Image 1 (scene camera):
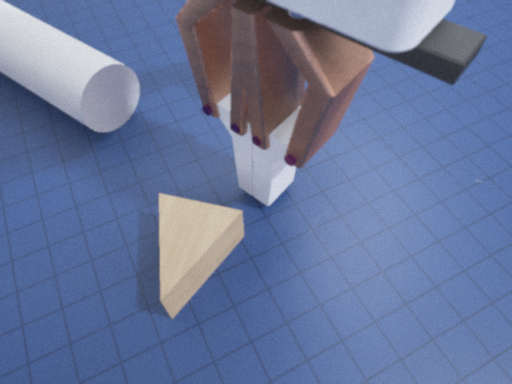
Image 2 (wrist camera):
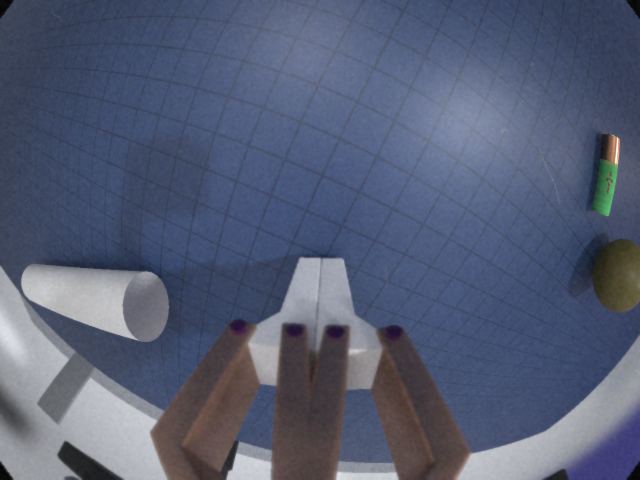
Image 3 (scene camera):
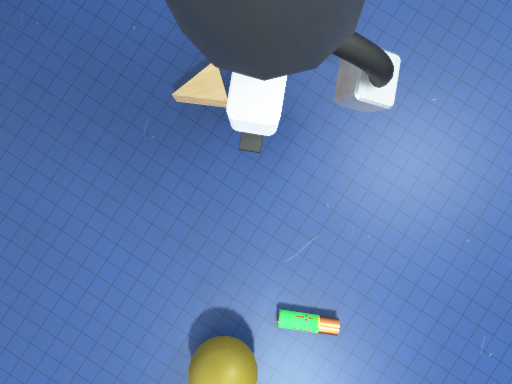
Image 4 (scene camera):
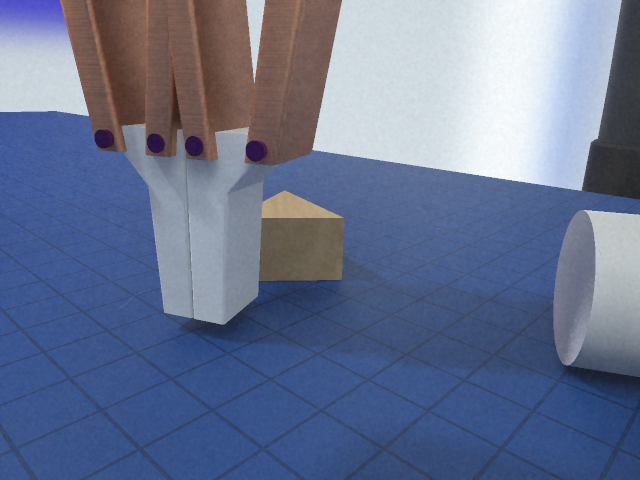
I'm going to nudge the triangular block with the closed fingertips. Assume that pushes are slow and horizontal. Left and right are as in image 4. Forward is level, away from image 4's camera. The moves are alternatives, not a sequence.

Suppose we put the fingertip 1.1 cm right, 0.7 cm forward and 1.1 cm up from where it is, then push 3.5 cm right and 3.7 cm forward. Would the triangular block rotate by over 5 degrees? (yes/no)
yes

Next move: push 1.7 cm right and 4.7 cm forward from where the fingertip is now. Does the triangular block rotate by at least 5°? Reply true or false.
true

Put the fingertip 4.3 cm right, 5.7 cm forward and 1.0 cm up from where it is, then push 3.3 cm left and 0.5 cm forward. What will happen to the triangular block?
It slides, and turns counterclockwise by about 45° (seen from above).
